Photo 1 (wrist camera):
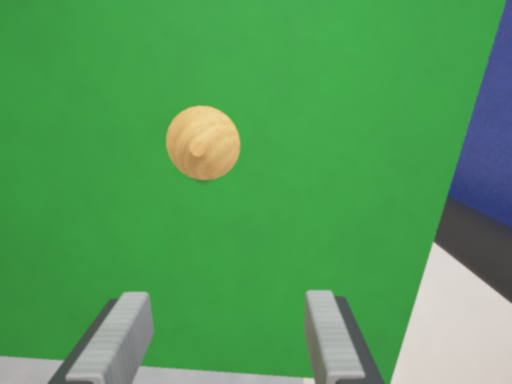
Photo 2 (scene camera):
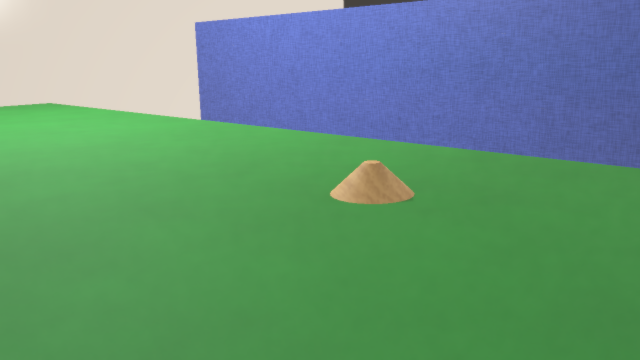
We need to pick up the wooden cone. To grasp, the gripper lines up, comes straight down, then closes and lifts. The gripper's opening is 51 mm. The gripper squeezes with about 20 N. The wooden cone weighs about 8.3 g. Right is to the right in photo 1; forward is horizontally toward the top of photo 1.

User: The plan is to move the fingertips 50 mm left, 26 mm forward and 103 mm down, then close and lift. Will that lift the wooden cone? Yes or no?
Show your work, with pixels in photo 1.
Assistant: Open fingertips: (123, 169) and (202, 168)
Their height above the table: 8 mm
Way in: a finger hits the wooden cone at (201, 158).
Answer: No
